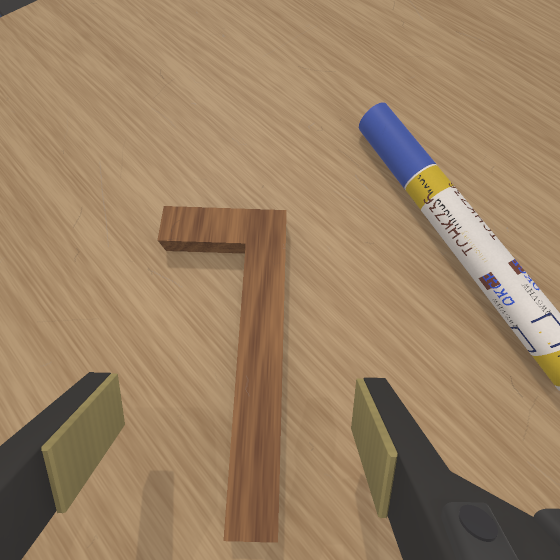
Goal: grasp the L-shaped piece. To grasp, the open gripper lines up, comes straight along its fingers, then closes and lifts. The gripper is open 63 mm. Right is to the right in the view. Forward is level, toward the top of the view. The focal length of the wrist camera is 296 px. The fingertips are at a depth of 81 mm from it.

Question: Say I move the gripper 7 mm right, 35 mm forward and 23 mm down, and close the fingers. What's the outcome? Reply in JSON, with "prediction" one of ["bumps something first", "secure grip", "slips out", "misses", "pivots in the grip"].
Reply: {"prediction": "secure grip"}

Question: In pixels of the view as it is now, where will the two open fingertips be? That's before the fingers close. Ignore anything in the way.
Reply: (185, 297) and (348, 300)

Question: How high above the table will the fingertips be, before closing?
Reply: 10 mm

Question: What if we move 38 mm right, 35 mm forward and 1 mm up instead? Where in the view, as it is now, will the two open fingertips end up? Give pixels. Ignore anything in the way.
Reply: (265, 277) and (467, 282)

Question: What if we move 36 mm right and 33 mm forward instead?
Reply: (256, 286) and (459, 290)
